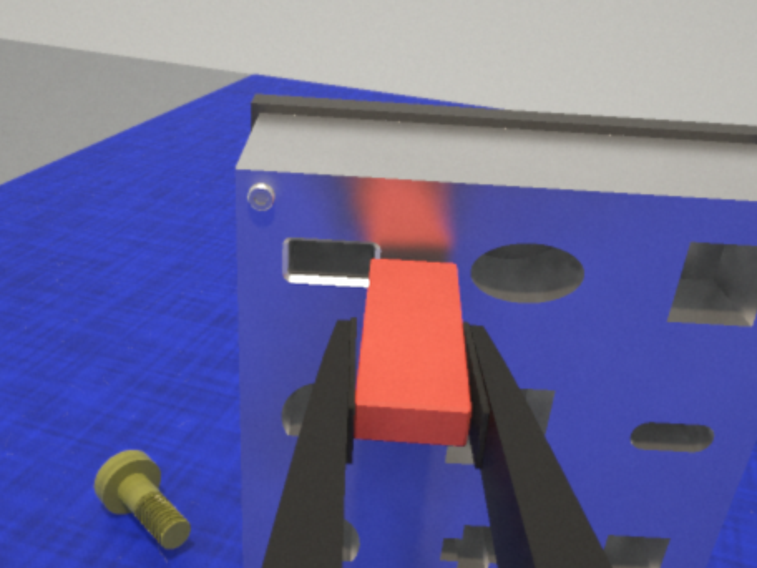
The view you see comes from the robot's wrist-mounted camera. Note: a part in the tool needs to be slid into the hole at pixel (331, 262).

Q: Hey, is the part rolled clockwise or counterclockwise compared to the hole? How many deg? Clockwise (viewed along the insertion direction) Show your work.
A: Across its tip, its midline runs from (372, 273) to (452, 278)
Matched to the hole, that would run from (372, 273) to (452, 279)
So it's rolled about 1° counterclockwise
So: Counterclockwise, 1°
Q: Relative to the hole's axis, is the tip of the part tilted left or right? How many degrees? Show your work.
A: Tip at (412, 276)
50 mm back along its center line: (411, 406)
If it were straight, that would be at (426, 408)
The difference has a component of 15.8 px left
At about 6.11 px/mm, that's 15.8 / 6.11 = 2.6 mm
Its back end leans asin(2.6 / 50) = 3° that way, so its tip points right
So: Right, 3°
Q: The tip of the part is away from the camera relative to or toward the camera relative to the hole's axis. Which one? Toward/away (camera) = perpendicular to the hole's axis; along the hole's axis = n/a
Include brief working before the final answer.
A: Tip at (412, 276), hole at (331, 262)
Gap along the axis ≈ 4.5 mm
Pushed straight in, it lands at (411, 267)
Its miss has a component of 6.1 px away from the camera
Scale that way ≈ 4.13 px/mm
Offset = 6.1 / 4.13 = 1.5 mm
So: Away
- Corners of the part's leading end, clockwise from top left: (373, 259), (454, 264), (451, 292), (372, 287)
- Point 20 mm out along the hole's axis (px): (327, 304)
